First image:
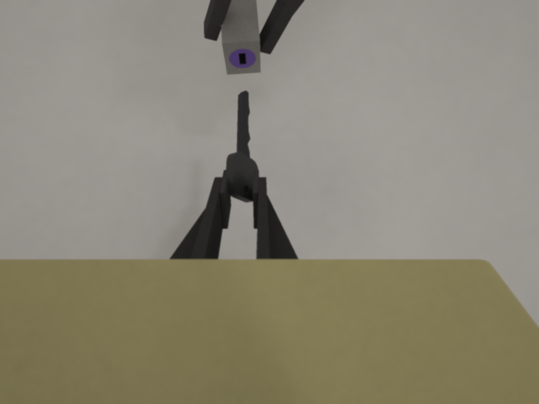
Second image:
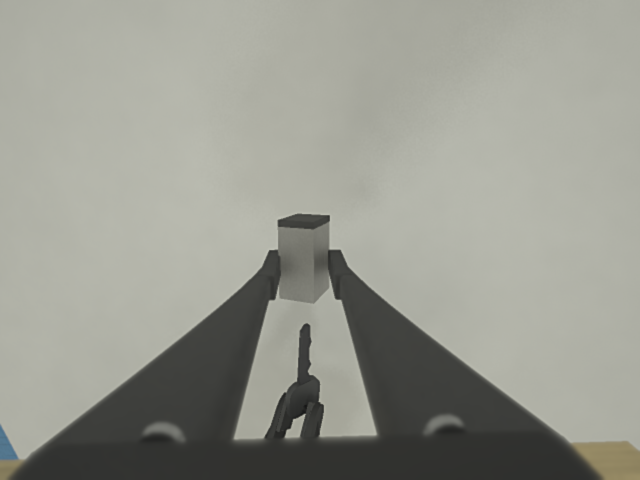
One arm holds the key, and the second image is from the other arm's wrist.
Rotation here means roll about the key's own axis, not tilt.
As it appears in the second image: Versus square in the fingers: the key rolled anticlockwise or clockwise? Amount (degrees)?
31° clockwise
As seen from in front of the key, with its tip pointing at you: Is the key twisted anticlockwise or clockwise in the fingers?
Clockwise
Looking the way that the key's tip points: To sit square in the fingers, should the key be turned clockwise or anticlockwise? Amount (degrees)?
31° clockwise
